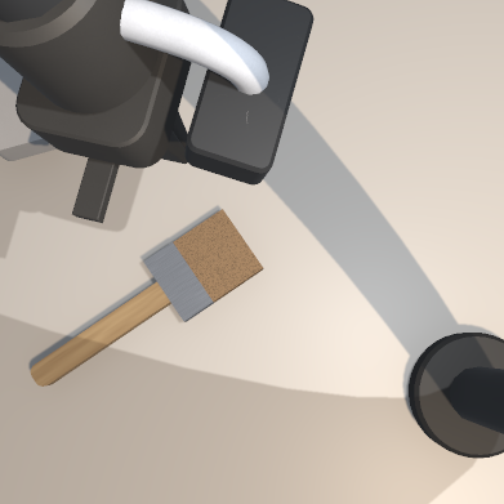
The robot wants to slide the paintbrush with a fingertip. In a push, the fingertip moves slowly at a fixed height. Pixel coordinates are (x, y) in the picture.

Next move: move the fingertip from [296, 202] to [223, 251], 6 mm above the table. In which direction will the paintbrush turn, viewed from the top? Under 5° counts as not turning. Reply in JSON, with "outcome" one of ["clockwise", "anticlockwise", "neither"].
{"outcome": "neither"}
